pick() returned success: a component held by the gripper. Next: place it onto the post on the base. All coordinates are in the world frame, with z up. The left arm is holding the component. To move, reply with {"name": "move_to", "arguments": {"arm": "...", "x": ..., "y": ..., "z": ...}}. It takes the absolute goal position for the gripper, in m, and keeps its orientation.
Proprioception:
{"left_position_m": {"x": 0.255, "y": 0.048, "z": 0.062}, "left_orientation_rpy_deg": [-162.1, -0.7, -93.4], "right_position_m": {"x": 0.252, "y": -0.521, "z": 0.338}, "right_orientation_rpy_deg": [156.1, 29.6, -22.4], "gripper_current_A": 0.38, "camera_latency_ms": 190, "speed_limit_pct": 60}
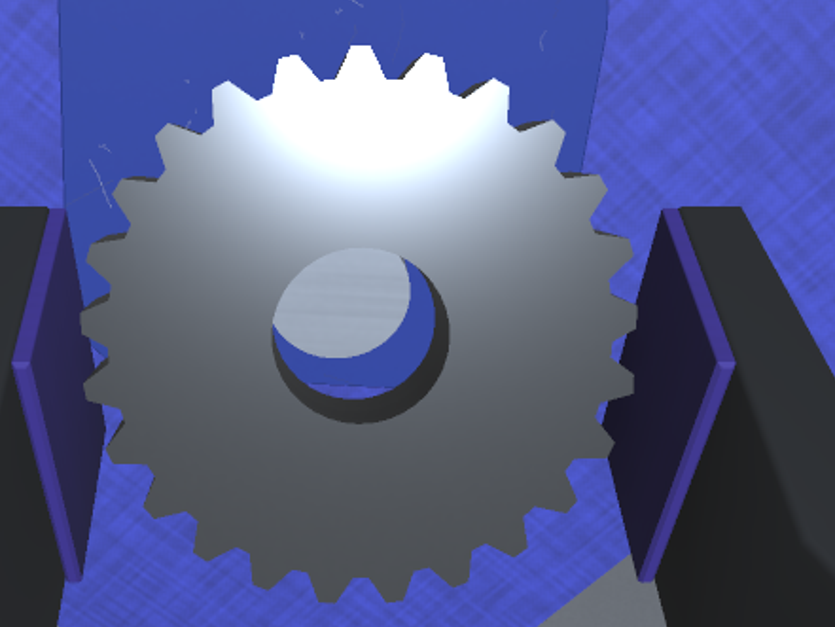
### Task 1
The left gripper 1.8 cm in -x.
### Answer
{"name": "move_to", "arguments": {"arm": "left", "x": 0.237, "y": 0.048, "z": 0.062}}
